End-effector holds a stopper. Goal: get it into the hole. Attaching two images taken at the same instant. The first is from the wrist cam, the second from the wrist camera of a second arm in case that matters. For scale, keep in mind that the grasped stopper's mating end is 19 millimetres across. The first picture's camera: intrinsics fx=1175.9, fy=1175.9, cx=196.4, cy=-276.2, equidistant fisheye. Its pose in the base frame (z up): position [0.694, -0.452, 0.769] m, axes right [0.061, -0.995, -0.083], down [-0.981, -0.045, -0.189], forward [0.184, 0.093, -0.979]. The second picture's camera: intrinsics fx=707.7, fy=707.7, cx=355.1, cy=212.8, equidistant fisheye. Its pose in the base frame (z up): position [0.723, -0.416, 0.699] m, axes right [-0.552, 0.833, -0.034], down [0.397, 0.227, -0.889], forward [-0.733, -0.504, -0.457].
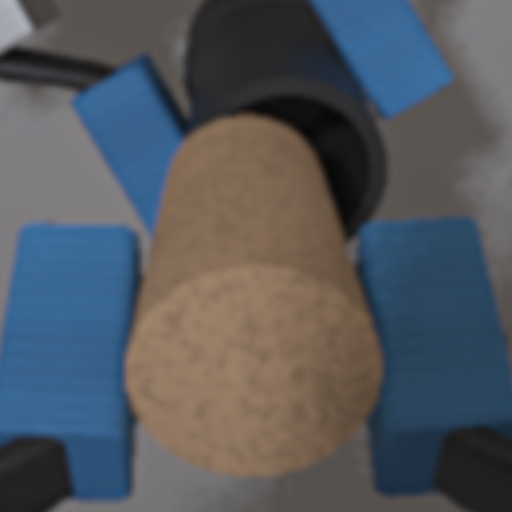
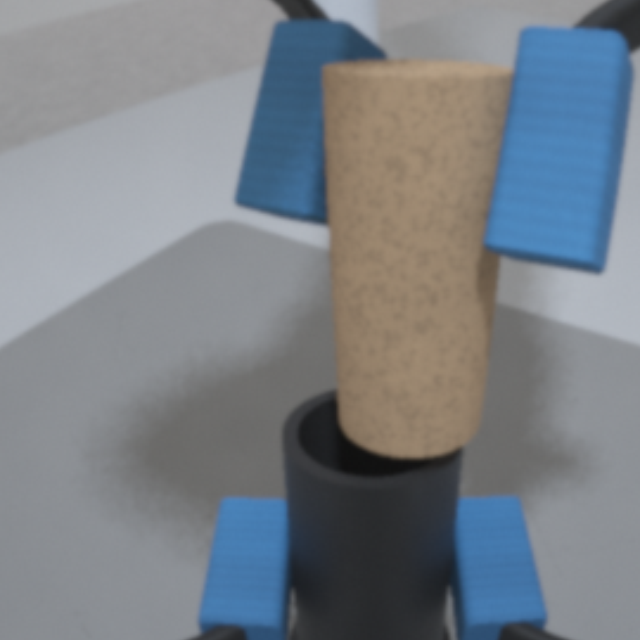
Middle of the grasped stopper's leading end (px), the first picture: [243, 188]
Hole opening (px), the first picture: [286, 173]
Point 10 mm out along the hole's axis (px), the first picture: [291, 206]
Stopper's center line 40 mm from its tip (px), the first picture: [253, 364]
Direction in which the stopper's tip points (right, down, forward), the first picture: [0.02, 0.02, 1.00]
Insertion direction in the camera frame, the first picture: [0.02, 0.02, 1.00]
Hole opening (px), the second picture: [373, 431]
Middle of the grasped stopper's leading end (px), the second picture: [410, 415]
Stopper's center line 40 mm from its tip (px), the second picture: [418, 86]
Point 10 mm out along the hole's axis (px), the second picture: [373, 364]
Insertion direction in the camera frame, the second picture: [0.00, 0.96, 0.29]
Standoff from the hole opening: 3.7 mm
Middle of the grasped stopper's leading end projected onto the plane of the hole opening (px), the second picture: [409, 440]
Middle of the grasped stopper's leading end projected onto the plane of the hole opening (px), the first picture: [243, 177]

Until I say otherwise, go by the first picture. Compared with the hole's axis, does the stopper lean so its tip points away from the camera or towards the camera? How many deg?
0.0 deg

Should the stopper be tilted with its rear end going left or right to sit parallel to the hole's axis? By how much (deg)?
0.0 deg
